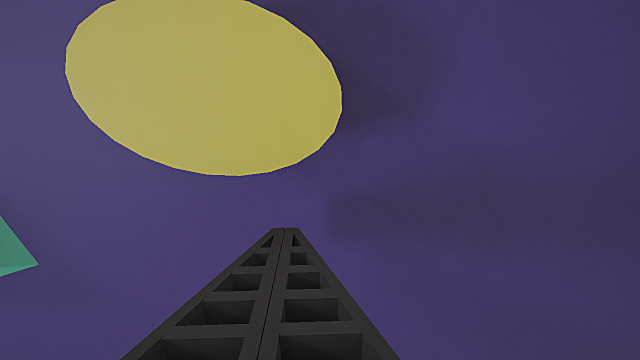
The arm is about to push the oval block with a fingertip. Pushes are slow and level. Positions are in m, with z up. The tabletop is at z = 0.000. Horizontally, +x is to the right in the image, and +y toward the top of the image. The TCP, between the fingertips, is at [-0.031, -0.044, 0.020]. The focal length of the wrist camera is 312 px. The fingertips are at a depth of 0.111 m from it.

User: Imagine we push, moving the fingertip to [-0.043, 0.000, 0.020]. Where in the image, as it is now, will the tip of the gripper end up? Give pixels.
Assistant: [240, 126]

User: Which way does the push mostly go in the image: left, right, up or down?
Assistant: up

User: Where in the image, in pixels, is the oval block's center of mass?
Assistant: [227, 85]

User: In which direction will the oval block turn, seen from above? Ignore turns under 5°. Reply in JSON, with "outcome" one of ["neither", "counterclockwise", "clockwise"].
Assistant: {"outcome": "neither"}

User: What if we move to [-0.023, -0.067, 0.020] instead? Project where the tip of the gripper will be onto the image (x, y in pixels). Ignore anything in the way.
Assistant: [309, 300]

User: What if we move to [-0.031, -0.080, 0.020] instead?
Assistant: [290, 326]

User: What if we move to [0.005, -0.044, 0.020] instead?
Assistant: [386, 247]
